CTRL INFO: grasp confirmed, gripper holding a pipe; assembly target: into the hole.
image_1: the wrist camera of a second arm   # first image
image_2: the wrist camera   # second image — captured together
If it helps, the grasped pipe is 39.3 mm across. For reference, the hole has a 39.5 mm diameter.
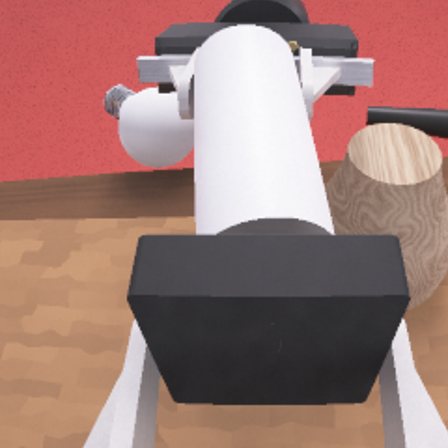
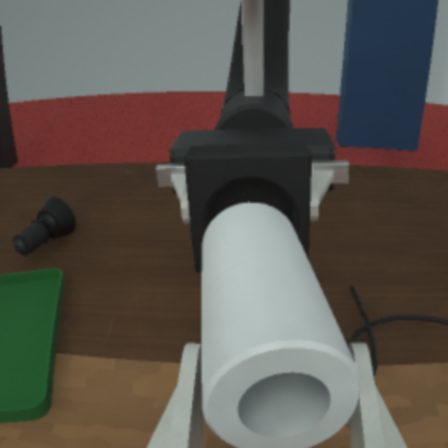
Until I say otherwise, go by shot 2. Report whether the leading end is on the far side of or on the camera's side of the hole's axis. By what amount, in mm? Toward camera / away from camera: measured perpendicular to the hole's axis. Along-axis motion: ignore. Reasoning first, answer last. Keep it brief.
Shot 2: leading end at (250,247), hole at (251,222)
Shot 1: leading end at (267,260), hole at (266,309)
Let g be the gap along the axis, d the offset away from shot 2's camera, and s the offset to the right in shot 2
s ≈ 0.1 mm
In shot 2 it looks 10.4 mm out along the axis: 0.44 g + 0.9 d = 10.4
In shot 1 it looks 13.6 mm out along the axis: 0.86 g - 0.51 d - 0.04 s = 13.6
Solving: g = 17.6 mm, d = 3.0 mm
Answer: 3.0 mm to the far side
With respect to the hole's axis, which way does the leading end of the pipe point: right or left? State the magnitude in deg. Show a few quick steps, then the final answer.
Leading end at (250,247)
50 mm back along its center line: (264,315)
If it were straight, that would be at (246,325)
The difference has a component of 17.0 px right
At about 3.18 px/mm, that's 17.0 / 3.18 = 5.3 mm
Its back end leans asin(5.3 / 50) = 6° that way, so its leading end points left
Answer: 6 deg left
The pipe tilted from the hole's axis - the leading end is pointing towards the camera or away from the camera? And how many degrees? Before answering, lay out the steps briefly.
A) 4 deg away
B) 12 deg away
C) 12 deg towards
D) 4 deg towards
Leading end at (250,247)
50 mm back along its center line: (264,315)
If it were straight, that would be at (246,325)
The difference has a component of 9.4 px towards the camera
At about 2.47 px/mm, that's 9.4 / 2.47 = 3.8 mm
Its back end leans asin(3.8 / 50) = 4° that way, so its leading end points away from the camera
Answer: A
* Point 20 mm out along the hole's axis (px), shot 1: (267,246)
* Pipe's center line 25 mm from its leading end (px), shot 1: (259,190)
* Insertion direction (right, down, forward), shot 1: [0.01, 0.75, -0.66]
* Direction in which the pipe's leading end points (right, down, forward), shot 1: [0.12, 0.79, -0.60]
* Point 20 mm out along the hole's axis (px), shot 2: (250,244)
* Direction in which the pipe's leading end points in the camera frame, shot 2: [-0.17, -0.43, 0.89]
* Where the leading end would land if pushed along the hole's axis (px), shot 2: (250,228)
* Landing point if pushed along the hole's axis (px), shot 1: (267,315)
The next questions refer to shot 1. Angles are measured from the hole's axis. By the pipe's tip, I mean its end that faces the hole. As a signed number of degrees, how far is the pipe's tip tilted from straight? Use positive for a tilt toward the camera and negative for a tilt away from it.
-4°
